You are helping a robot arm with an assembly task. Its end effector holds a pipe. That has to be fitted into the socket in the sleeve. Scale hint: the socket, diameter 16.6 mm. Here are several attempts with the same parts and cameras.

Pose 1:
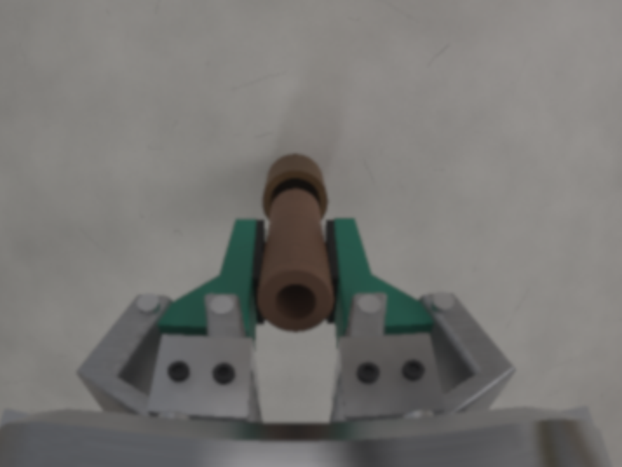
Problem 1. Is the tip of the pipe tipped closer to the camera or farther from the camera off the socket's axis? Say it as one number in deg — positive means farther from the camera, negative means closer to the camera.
0
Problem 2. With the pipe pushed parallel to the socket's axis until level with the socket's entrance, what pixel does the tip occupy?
(295, 202)

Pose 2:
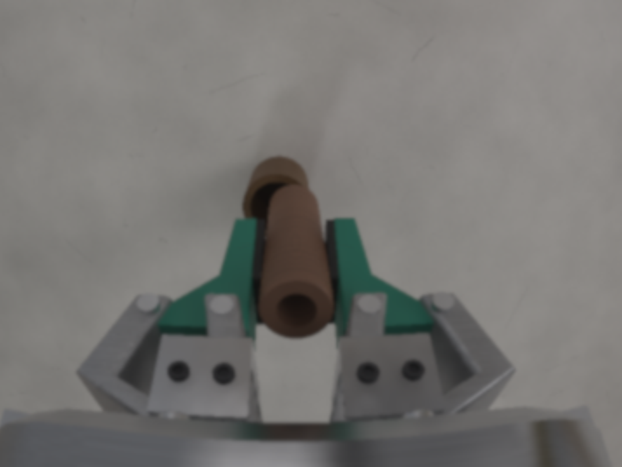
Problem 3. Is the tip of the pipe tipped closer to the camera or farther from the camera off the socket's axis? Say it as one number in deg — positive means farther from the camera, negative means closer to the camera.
-4
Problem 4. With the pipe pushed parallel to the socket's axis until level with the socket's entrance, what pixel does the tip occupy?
(294, 203)

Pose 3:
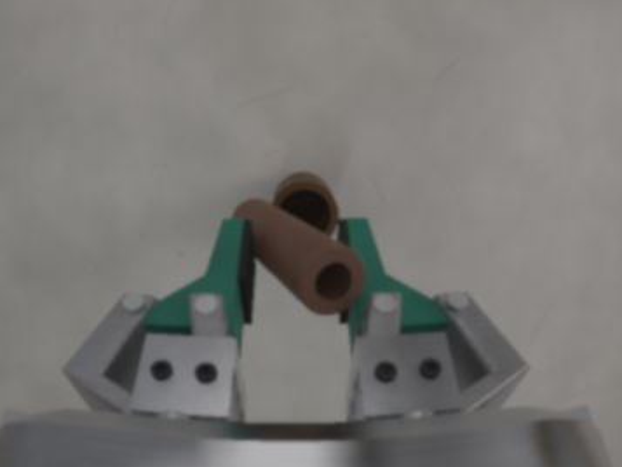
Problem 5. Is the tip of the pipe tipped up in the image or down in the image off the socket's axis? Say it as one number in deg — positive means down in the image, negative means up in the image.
-1
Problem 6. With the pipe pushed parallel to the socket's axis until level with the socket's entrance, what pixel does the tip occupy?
(255, 219)

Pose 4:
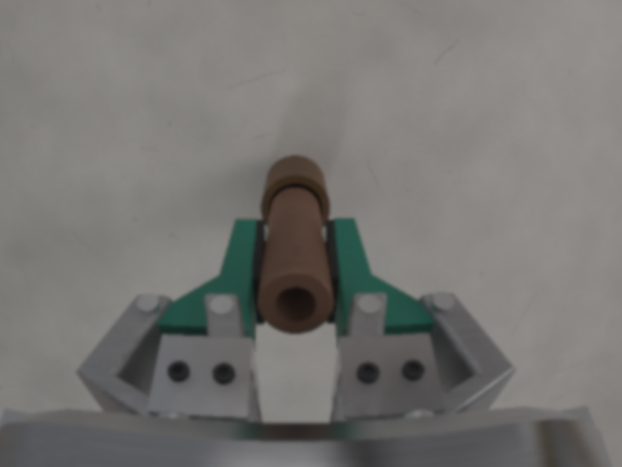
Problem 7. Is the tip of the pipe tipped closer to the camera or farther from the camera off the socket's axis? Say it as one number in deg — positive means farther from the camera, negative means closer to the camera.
0
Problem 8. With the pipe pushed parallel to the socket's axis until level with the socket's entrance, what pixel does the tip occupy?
(294, 208)

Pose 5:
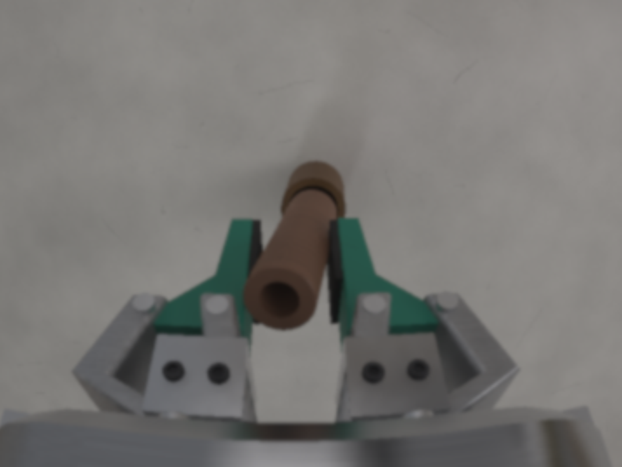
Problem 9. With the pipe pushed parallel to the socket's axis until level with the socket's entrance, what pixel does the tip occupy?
(313, 202)

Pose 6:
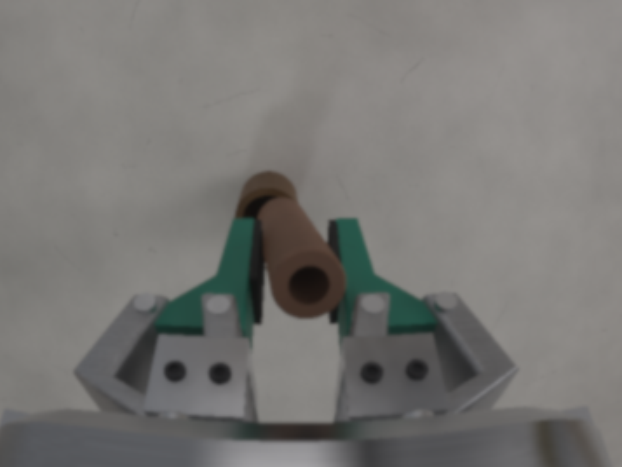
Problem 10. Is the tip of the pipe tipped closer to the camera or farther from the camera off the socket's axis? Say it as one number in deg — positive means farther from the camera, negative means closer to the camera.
4
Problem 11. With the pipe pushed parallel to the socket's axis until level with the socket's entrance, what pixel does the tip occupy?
(281, 213)
